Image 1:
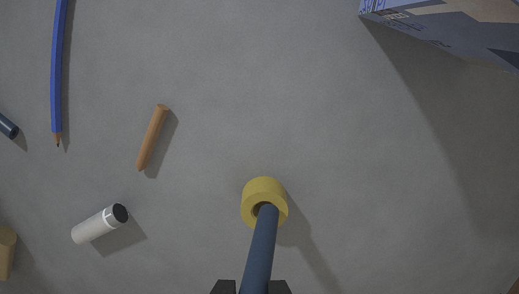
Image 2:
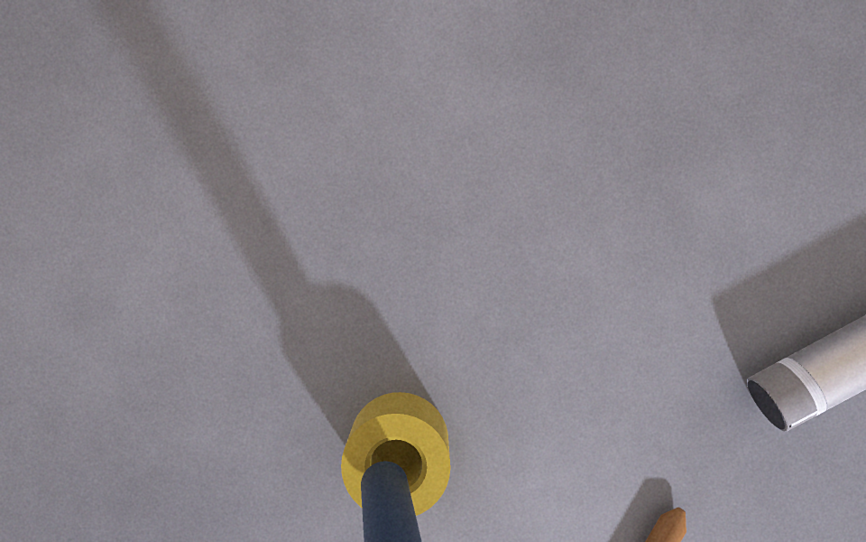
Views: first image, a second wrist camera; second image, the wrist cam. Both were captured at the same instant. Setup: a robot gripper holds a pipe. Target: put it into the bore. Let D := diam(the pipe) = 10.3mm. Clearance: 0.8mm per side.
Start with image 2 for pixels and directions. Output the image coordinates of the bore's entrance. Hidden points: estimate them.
(395, 467)

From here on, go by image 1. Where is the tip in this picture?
(269, 212)

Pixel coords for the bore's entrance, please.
(264, 212)

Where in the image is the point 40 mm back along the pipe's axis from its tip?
(258, 270)

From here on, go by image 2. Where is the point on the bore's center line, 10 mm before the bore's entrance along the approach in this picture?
(393, 486)

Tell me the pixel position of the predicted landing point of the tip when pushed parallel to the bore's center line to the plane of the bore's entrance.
(385, 477)

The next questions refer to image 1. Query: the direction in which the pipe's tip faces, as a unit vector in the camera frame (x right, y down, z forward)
[0.14, -0.37, 0.92]

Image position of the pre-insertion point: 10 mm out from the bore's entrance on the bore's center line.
(264, 224)

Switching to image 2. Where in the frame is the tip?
(384, 483)

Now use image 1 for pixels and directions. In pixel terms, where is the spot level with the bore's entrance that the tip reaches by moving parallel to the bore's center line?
(269, 208)

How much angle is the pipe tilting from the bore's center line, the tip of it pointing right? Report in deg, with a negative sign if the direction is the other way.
8

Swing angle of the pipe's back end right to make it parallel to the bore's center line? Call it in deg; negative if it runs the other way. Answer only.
8

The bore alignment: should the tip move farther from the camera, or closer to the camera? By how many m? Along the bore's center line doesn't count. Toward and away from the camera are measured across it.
Farther, 0.002 m

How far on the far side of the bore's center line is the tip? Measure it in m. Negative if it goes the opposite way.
-0.002

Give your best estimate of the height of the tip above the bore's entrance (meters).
0.004 m

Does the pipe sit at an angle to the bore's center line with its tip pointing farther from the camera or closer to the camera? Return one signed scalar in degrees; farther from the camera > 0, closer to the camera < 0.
0

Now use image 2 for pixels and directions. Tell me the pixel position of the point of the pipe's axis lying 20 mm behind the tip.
(390, 528)
